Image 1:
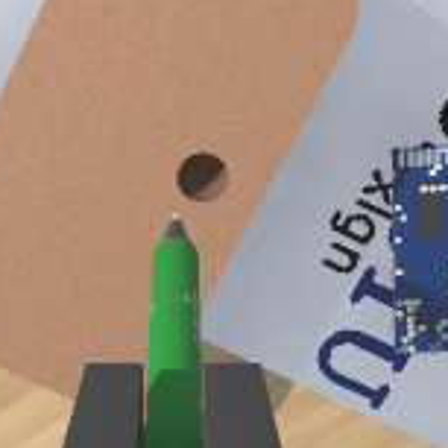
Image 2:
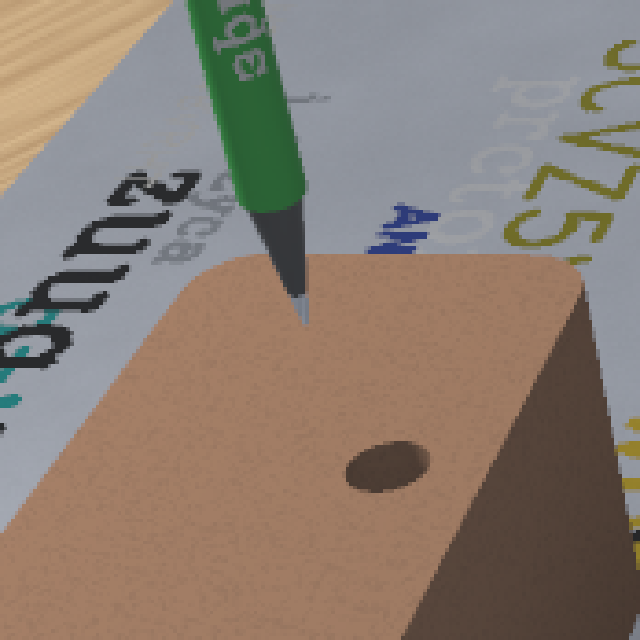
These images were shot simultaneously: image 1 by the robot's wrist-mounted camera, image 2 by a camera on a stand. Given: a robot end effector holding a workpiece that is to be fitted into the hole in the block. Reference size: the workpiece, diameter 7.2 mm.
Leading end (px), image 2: (305, 322)
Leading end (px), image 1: (176, 214)
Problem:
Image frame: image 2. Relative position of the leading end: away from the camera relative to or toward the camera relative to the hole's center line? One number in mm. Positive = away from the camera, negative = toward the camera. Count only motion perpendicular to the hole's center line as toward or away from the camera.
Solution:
-0.2
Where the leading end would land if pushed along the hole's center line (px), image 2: (345, 478)
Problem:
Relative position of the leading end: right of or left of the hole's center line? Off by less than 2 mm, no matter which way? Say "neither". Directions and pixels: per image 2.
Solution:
Left
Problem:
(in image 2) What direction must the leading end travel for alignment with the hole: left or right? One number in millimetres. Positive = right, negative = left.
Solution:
4.8
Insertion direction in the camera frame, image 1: [-0.01, -0.29, 0.96]
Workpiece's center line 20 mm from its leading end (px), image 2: (265, 164)
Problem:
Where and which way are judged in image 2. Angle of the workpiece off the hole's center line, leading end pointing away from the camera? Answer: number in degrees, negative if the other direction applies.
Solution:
5
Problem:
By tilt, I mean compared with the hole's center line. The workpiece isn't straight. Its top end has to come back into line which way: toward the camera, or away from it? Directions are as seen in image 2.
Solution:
away
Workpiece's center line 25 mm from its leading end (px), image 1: (175, 282)
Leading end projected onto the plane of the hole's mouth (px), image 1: (177, 179)
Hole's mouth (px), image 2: (388, 466)
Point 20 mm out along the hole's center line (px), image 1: (204, 213)
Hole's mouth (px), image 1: (203, 177)
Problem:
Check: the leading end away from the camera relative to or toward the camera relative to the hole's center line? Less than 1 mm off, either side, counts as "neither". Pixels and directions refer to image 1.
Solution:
neither
